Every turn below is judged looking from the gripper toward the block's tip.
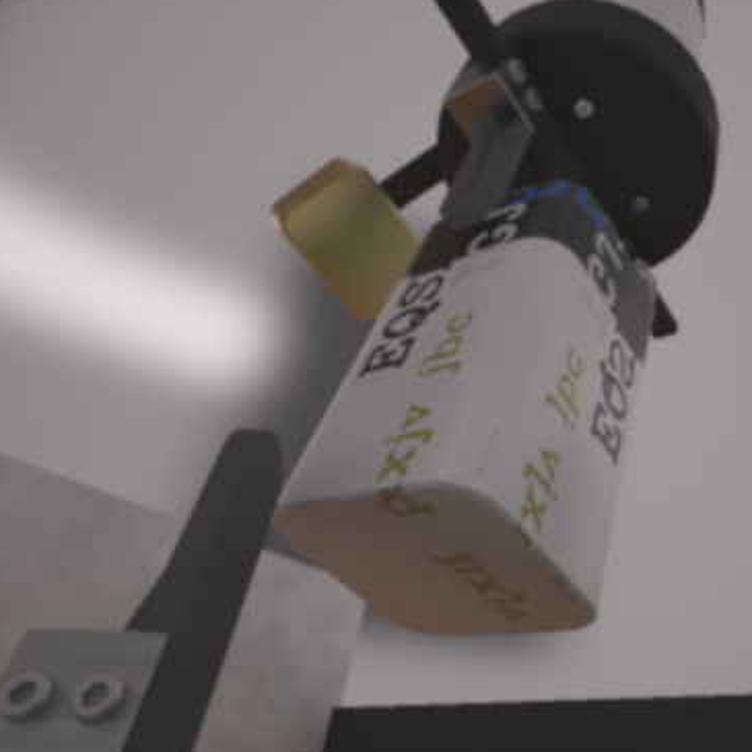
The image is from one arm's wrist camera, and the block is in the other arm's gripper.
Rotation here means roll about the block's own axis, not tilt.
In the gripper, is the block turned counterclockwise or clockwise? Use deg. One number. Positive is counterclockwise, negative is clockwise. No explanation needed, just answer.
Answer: 3
